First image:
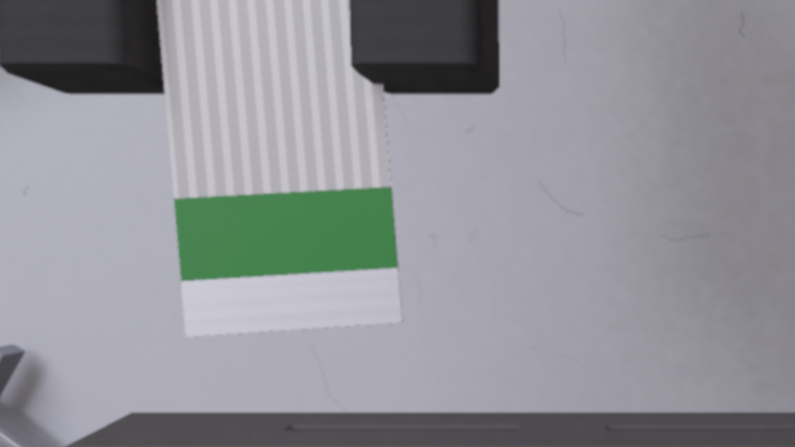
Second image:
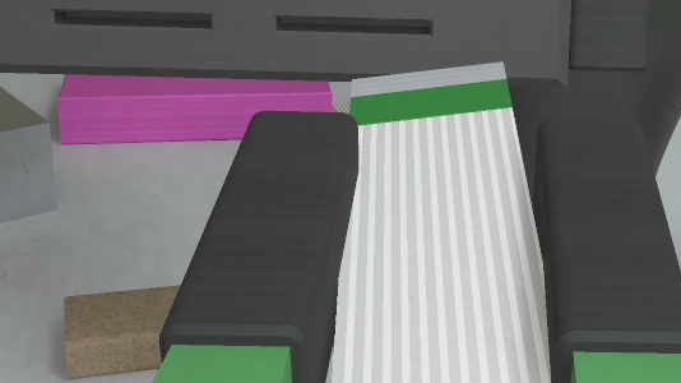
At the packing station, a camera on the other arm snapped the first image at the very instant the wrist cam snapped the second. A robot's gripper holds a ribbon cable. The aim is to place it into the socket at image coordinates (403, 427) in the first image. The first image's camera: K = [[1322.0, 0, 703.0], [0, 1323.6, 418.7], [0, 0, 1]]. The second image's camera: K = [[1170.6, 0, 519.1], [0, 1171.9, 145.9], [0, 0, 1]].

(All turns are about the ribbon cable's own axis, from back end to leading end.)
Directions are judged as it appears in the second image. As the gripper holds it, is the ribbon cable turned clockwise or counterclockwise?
counterclockwise
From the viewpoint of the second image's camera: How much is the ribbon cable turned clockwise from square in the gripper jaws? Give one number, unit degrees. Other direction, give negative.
-7
